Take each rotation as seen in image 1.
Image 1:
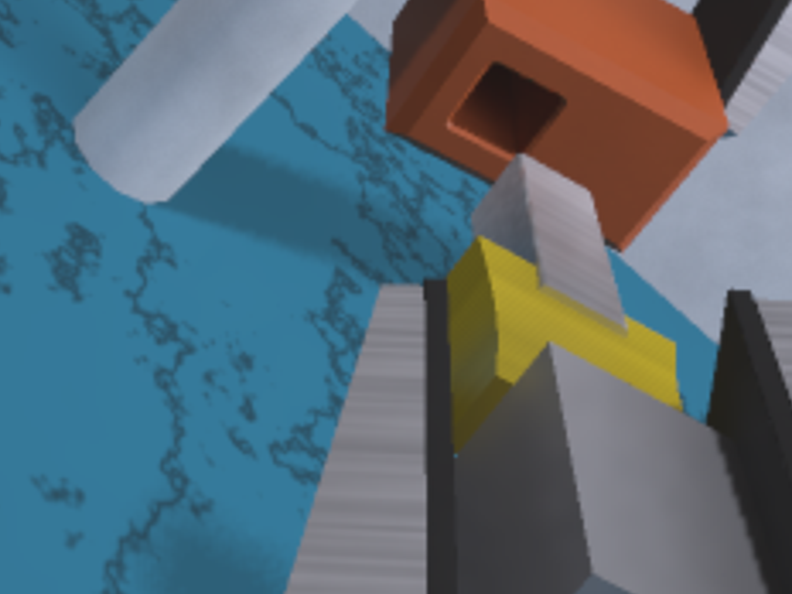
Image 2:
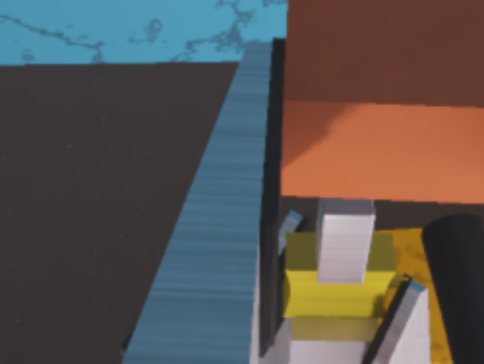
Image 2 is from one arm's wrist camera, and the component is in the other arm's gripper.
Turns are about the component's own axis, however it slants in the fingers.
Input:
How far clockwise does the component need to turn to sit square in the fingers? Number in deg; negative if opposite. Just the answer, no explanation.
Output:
-30
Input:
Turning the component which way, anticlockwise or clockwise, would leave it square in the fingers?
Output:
Anticlockwise
